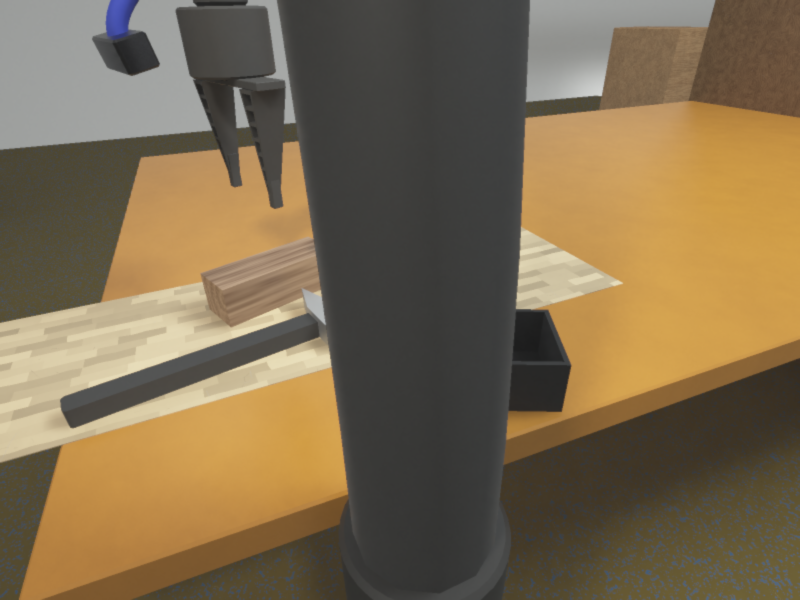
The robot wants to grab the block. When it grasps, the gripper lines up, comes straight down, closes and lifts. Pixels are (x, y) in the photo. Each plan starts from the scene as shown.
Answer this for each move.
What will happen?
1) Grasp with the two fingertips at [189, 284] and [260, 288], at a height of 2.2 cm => A finger hits the block on the way in.
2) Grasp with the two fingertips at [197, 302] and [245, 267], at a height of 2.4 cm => It slips out as the fingers close.
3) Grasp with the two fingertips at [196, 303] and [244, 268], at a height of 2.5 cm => It slips out as the fingers close.
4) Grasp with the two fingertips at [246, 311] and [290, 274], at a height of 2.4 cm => A finger hits the block on the way in.
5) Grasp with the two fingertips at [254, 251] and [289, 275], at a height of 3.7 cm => It's held firmly, and lifts cleanly.
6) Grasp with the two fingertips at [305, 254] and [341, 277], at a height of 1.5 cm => It's held firmly, and lifts cleanly.
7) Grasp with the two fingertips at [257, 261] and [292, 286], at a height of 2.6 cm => It's held firmly, and lifts cleanly.
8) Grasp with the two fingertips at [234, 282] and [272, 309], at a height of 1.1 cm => It's held firmly, and lifts cleanly.
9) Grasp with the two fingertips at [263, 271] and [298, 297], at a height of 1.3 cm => A finger hits the hammer on the way in.
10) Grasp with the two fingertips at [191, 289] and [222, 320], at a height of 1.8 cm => The fingers miss it, and close on air.
